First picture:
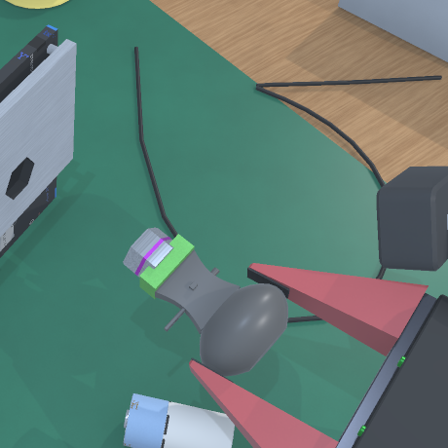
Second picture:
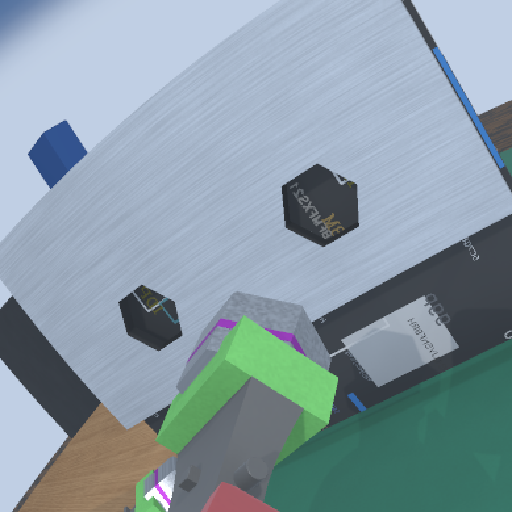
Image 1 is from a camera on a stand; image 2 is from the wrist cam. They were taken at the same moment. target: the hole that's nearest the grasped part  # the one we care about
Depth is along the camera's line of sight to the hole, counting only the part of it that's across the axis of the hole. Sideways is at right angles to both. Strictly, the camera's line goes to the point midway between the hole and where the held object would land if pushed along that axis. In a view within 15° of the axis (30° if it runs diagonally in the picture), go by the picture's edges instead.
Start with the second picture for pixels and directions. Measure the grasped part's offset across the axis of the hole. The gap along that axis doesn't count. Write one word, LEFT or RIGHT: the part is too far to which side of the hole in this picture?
RIGHT
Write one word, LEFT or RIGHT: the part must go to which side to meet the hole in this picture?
LEFT
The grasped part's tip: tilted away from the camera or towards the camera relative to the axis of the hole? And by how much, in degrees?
Towards, 10 degrees
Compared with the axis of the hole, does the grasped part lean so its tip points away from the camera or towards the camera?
Towards
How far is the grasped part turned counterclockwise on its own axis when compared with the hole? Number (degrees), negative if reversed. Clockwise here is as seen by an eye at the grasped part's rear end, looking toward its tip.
16
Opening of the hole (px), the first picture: [20, 178]
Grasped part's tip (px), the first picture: [139, 244]
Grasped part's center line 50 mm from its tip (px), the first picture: [220, 311]
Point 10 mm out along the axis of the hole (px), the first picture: [35, 187]
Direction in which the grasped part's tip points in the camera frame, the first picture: [-0.71, -0.61, 0.35]
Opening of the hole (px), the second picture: [320, 206]
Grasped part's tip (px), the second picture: [267, 341]
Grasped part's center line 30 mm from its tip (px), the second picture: [221, 474]
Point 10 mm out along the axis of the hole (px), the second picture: [313, 218]
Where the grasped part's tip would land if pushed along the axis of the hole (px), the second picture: [330, 211]
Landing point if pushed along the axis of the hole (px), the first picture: [22, 180]
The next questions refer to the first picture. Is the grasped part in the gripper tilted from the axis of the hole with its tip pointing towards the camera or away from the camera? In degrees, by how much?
Towards, 2 degrees
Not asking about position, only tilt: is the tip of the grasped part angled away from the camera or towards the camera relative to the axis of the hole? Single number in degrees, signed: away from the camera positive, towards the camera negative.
-2
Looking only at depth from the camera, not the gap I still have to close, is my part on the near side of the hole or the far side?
It's on the far side.
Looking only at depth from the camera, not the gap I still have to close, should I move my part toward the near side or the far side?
Toward the near side.
